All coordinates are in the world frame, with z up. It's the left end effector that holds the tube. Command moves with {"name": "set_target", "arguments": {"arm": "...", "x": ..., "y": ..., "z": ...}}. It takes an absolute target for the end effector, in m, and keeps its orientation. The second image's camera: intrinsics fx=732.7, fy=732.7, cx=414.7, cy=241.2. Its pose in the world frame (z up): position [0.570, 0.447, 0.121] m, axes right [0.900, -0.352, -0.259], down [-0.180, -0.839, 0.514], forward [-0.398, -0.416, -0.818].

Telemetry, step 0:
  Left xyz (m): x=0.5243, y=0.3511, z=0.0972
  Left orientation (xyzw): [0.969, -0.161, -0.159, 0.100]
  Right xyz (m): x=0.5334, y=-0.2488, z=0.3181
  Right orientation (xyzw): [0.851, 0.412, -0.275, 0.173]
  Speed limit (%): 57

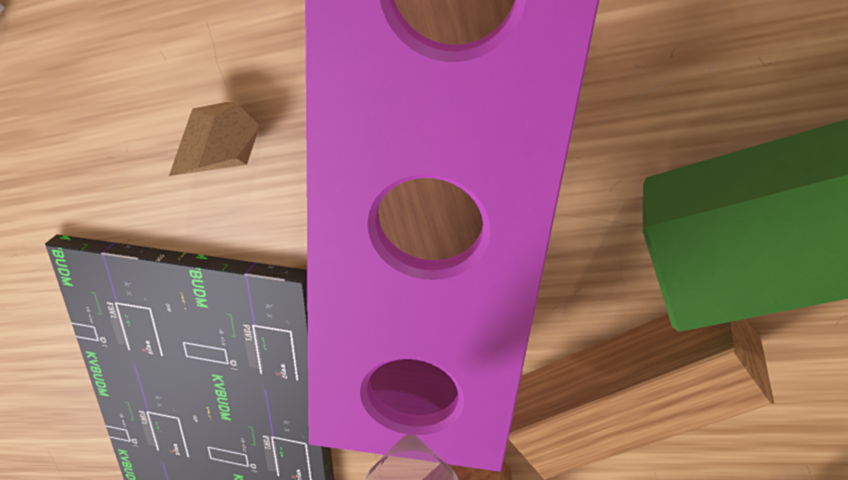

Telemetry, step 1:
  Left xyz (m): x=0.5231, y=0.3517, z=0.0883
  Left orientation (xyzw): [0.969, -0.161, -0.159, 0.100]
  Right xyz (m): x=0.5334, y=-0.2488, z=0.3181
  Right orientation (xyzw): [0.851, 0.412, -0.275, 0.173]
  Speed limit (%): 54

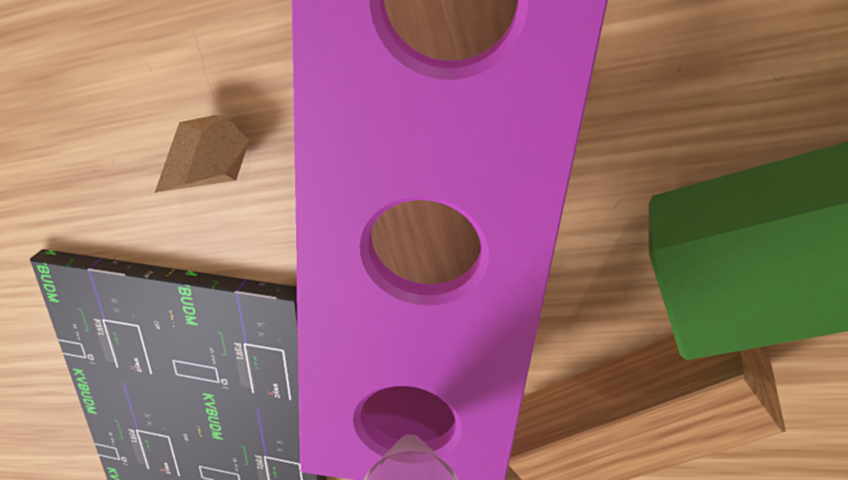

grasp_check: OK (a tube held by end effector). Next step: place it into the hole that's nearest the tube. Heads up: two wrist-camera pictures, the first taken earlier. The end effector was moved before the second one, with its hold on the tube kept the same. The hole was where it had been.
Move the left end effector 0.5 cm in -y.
{"name": "set_target", "arguments": {"arm": "left", "x": 0.5231, "y": 0.3467, "z": 0.0883}}
